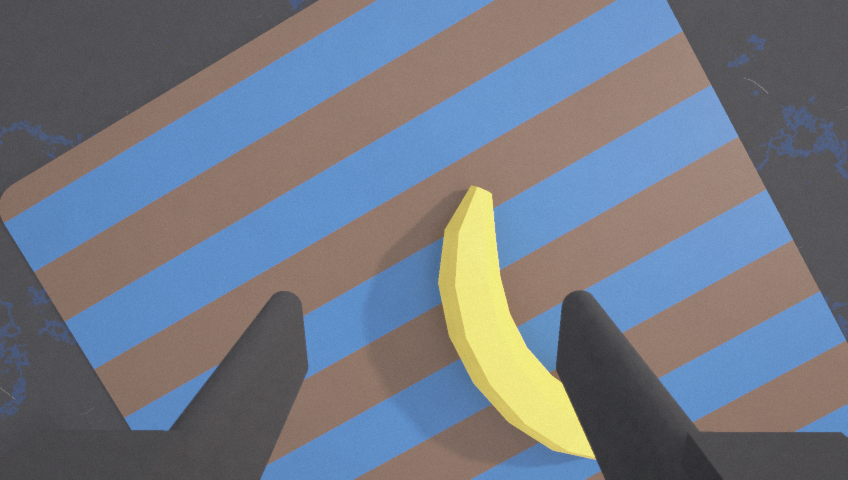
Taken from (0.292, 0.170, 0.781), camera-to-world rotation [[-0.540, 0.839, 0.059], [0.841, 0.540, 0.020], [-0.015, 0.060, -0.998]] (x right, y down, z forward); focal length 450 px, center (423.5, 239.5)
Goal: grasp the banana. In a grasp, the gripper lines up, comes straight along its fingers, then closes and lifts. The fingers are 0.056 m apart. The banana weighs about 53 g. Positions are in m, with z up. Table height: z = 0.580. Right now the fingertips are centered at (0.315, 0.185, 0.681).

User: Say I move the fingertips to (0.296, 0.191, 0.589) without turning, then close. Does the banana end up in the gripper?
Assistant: Yes
